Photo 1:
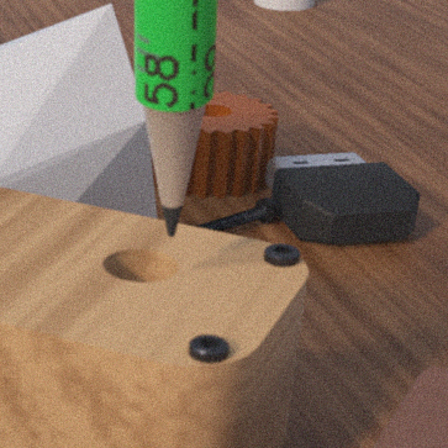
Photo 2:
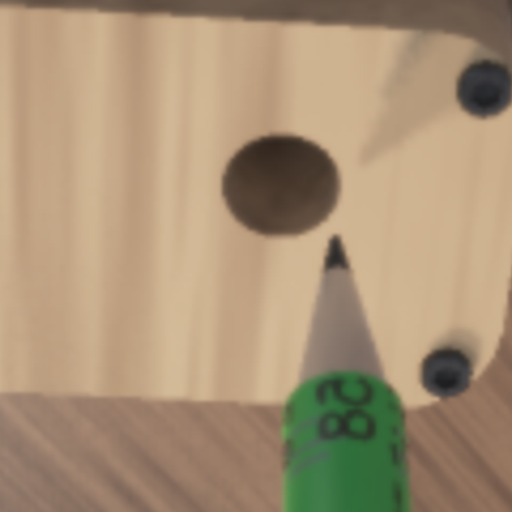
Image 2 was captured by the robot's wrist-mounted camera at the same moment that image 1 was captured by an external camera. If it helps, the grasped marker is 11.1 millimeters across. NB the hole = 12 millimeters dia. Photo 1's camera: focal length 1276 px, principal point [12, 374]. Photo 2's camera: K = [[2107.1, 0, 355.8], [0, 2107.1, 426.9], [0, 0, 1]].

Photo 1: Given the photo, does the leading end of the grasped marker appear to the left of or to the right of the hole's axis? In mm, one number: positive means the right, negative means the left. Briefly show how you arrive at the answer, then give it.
Leading end at [171, 235], hole at [140, 265]
Gap along the axis ≈ 6.9 mm
Pushed straight in, it lands at [168, 276]
Its miss has a component of 28.4 px to the right
Scale that way ≈ 6.43 px/mm
Offset = 28.4 / 6.43 = 4.4 mm
=> 4.4
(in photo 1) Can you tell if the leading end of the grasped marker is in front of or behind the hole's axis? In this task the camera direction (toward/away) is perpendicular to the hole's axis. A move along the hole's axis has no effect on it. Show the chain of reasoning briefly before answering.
Photo 1: leading end at [171, 235], hole at [140, 265]
Photo 2: leading end at [335, 239], hole at [281, 186]
Let g be the gap along the axis, d the offset away from photo 1's camera, and s the offset to the right in photo 1
s ≈ 4.4 mm
In photo 1 it looks 4.8 mm out along the axis: 0.9 g + 0.43 d - 0.01 s = 4.8
In photo 2 it looks 5.3 mm out along the axis: 0.51 g - 0.83 d - 0.22 s = 5.3
Solving: g = 6.9 mm, d = -3.3 mm
=> In front
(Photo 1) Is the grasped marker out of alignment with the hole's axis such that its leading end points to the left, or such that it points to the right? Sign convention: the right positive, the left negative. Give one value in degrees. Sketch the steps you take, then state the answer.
Leading end at [171, 235]
30 mm back along its center line: [175, 51]
If it were straight, that would be at [186, 39]
The difference has a component of 10.8 px to the left
At about 7.26 px/mm, that's 10.8 / 7.26 = 1.5 mm
Its back end leans asin(1.5 / 30) = 3° that way, so its leading end points to the right
=> 3
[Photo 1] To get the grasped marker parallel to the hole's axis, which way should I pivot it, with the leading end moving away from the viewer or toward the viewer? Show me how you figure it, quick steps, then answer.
If it were straight, the grasped marker would be seen about 66° from end-on
It's seen about 57° from end-on
Its back end leans 66 - 57 = 9° toward the viewer, so its leading end points away from the viewer
=> Toward
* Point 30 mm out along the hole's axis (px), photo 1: [152, 79]
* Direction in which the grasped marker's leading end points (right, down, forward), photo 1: [0.06, 0.77, 0.63]
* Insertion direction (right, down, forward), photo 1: [-0.01, 0.86, 0.51]
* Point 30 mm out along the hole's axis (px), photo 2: [287, 359]
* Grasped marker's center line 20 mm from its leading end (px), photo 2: [341, 384]
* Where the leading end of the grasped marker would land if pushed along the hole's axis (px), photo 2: [332, 202]
